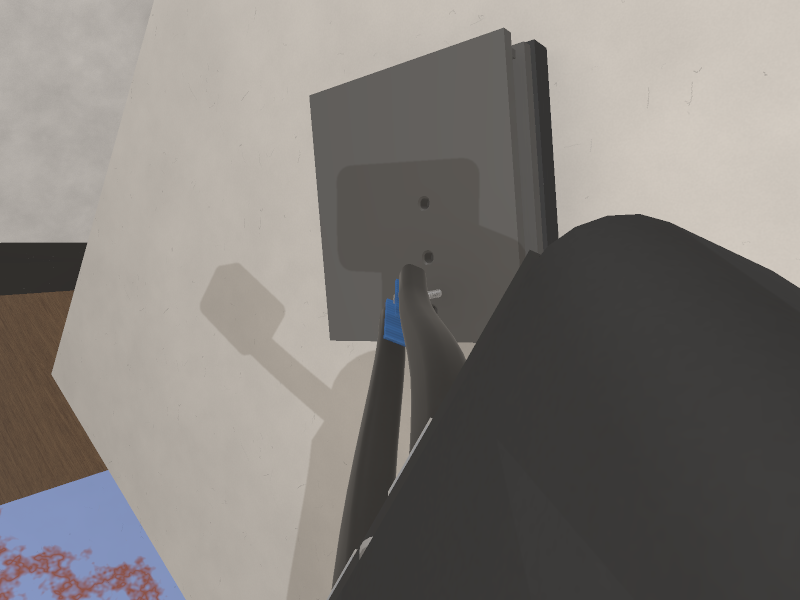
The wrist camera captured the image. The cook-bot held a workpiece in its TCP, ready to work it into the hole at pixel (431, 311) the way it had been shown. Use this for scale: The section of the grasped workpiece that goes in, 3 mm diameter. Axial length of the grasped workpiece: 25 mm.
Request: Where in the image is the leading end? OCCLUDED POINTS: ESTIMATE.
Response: (438, 293)

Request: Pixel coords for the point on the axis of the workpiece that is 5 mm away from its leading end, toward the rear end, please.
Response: (432, 294)

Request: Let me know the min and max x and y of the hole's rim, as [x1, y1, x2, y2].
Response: [427, 305, 436, 316]

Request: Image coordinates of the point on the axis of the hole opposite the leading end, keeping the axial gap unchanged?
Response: (429, 311)

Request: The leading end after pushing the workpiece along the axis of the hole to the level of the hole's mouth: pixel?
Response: (440, 292)

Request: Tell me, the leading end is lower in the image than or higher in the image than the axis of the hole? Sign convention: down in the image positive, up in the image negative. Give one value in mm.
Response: -6.3

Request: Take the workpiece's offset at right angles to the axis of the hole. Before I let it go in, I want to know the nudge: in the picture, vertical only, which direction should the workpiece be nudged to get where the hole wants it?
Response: Down

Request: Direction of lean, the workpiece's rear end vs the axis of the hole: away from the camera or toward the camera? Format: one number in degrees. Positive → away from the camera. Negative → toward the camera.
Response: -3

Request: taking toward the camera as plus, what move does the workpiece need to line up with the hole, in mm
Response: -5.3 mm
